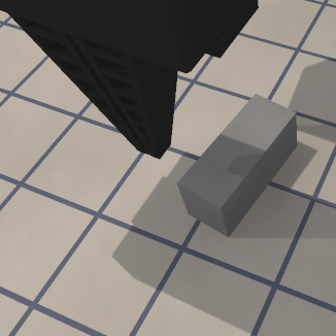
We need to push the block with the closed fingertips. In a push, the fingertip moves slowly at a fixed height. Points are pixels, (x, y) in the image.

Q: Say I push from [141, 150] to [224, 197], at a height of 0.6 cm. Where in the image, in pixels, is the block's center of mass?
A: [242, 163]

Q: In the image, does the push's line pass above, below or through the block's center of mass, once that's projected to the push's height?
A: Below it

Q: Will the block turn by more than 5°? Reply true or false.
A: true
